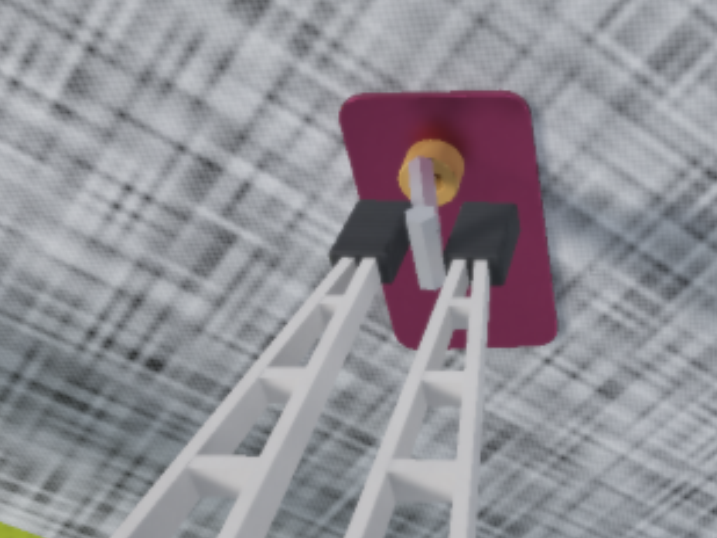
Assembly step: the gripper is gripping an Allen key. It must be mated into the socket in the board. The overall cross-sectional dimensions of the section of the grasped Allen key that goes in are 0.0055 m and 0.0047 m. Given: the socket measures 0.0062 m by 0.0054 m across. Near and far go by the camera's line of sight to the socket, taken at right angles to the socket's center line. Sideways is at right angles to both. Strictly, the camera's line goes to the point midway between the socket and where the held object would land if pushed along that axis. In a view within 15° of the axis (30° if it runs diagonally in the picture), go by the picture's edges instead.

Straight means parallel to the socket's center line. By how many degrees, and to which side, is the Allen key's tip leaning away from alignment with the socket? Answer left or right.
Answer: 13.2 degrees, left
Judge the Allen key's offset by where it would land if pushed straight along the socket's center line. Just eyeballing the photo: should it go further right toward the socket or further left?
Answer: It should go further right.
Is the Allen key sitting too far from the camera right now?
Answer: No
